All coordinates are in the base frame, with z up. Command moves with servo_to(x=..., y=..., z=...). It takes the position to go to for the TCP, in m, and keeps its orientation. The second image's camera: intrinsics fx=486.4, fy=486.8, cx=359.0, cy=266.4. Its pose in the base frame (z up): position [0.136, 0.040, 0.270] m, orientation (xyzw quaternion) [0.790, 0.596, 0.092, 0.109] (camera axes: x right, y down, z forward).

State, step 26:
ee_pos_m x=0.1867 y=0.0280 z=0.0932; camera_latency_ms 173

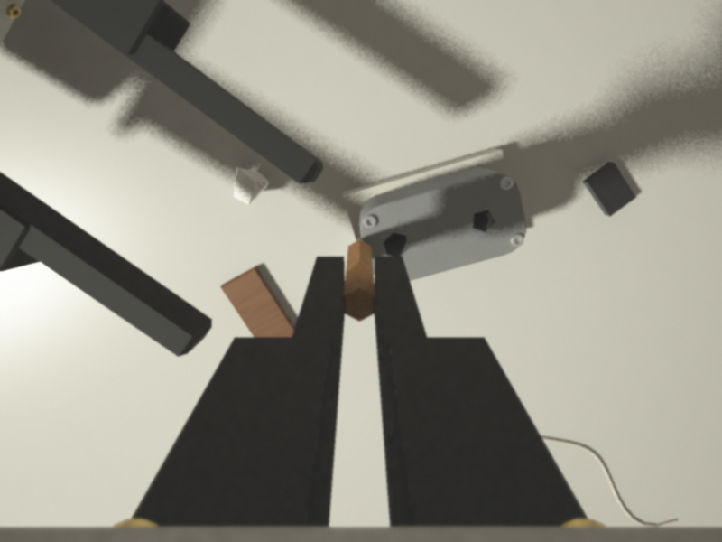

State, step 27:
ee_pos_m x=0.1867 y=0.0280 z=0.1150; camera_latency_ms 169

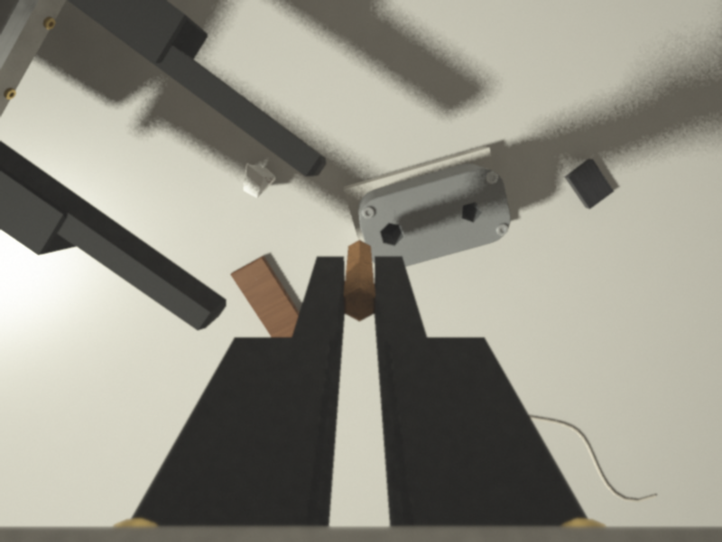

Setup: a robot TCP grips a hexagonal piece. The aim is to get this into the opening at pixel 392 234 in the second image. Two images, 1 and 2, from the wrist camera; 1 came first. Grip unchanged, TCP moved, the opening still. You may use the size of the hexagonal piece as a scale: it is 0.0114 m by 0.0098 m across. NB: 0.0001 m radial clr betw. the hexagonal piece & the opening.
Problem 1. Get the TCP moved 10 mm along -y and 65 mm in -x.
servo_to(x=0.1217, y=0.0180, z=0.1150)
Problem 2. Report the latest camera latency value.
169 ms
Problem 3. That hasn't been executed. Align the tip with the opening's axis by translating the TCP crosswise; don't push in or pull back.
servo_to(x=0.1889, y=0.0441, z=0.1150)
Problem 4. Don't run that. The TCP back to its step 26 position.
servo_to(x=0.1867, y=0.0280, z=0.0932)
